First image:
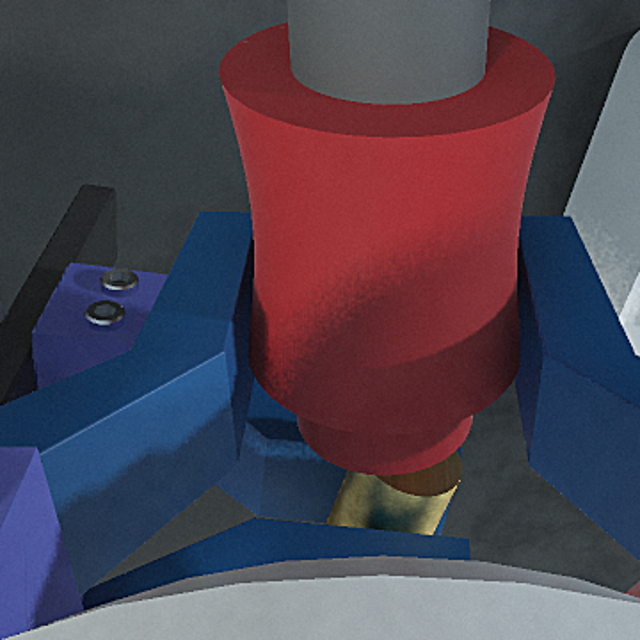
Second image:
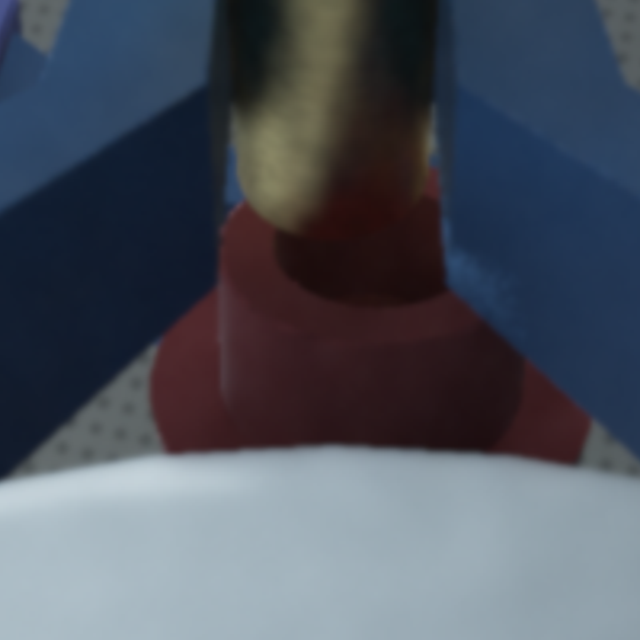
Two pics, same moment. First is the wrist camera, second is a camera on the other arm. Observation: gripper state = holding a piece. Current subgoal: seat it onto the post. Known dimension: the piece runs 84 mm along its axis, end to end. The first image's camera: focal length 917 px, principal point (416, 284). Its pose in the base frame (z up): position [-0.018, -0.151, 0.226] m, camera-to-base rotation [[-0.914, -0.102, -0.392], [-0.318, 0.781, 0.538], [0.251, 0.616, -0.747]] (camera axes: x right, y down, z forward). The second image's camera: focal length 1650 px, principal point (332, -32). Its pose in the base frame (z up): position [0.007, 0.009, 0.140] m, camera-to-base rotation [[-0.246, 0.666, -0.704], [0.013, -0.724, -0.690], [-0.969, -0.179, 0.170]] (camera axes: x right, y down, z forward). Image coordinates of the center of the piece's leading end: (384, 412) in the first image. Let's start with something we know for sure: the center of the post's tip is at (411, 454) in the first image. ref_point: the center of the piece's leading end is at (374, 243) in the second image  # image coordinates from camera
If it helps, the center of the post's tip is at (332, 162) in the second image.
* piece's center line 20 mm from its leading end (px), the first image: (386, 273)
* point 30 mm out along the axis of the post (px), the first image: (503, 251)
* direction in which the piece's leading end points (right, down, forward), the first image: [-0.03, 0.82, 0.57]
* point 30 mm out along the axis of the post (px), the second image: (332, 406)
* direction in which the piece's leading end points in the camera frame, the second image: [0.01, -0.89, -0.45]
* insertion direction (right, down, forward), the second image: [0.00, -0.73, -0.69]
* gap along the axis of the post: 3.1 mm
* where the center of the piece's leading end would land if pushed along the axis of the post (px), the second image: (375, 214)
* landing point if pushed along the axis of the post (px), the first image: (377, 430)
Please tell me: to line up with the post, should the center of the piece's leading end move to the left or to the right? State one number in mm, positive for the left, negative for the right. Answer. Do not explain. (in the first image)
-5.0
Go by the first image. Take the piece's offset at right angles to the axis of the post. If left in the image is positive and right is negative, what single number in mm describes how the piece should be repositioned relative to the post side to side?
-5.0 mm
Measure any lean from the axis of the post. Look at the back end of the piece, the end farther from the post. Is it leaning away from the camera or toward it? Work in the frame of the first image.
Toward it
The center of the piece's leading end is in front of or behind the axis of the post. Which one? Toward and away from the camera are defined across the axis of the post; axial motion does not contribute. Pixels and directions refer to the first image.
behind
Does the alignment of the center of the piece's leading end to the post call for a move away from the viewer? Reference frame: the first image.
no
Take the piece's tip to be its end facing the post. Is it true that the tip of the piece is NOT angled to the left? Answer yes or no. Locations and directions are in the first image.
yes
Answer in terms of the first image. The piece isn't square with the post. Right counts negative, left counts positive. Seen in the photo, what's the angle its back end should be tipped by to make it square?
-16°
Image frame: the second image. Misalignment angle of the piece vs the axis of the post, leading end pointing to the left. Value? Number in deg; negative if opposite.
0
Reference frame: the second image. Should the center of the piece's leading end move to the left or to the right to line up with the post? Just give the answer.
left
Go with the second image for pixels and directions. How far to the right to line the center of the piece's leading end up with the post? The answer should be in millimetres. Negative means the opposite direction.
-2.9
